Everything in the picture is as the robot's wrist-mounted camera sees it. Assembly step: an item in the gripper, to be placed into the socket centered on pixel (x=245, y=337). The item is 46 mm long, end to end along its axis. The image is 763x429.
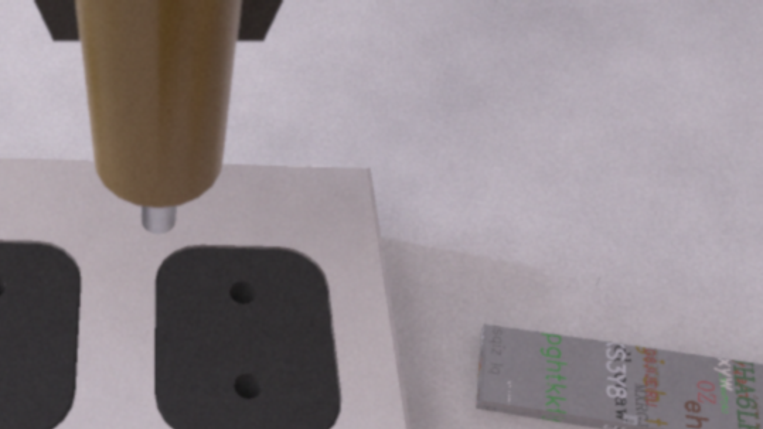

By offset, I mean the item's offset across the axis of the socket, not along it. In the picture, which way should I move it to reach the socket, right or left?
right
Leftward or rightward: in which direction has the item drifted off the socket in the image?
Leftward
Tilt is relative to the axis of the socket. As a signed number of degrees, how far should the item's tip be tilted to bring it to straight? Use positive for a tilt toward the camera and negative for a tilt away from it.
+3°
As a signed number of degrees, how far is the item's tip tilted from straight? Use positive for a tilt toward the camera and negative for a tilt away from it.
-3°
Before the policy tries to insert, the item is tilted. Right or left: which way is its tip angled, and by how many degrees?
Right, 2 degrees
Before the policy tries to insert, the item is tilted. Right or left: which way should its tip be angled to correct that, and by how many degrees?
Left, 2 degrees
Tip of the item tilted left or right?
Right
